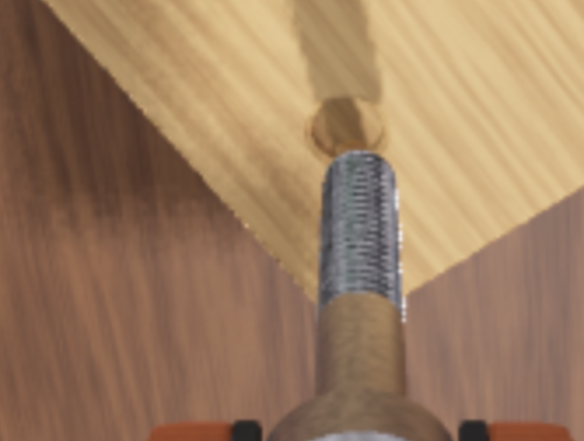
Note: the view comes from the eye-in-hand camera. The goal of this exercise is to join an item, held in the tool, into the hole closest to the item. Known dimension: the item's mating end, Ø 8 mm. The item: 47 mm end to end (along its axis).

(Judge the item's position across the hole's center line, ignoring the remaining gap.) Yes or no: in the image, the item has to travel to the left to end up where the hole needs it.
Yes

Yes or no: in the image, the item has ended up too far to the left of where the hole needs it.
No
